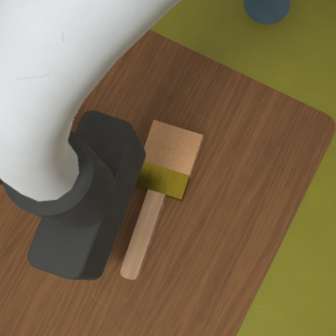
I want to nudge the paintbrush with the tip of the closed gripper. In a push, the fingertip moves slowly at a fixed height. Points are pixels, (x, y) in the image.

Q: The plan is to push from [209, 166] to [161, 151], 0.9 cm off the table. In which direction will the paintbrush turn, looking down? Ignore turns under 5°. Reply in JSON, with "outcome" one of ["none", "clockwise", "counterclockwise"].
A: {"outcome": "counterclockwise"}
